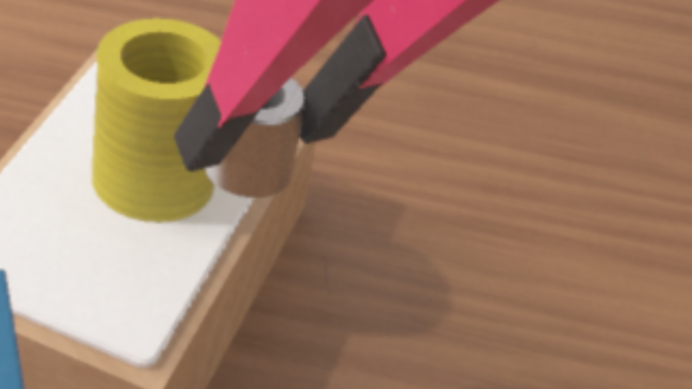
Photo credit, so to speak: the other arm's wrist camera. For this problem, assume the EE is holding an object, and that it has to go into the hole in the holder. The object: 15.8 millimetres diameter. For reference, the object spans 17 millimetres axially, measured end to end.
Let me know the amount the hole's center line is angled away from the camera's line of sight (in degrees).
53

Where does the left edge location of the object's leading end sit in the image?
(204, 161)

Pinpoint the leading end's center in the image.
(248, 167)

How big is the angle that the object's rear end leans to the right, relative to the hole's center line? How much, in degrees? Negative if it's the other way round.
0

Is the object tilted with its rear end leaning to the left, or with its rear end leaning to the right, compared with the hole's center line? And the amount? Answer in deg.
0°

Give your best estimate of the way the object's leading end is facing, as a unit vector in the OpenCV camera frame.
[-0.03, 0.82, 0.58]

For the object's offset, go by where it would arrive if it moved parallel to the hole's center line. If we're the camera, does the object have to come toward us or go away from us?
away from us

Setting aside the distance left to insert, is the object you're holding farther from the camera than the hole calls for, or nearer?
Nearer

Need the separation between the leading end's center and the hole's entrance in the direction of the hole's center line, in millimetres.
0.2

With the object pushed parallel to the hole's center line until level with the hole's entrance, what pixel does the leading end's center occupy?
(248, 168)

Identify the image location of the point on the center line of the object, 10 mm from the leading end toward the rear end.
(255, 125)

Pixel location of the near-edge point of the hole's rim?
(159, 83)

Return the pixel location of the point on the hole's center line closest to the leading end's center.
(163, 56)

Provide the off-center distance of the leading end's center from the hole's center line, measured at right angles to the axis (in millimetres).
35.5
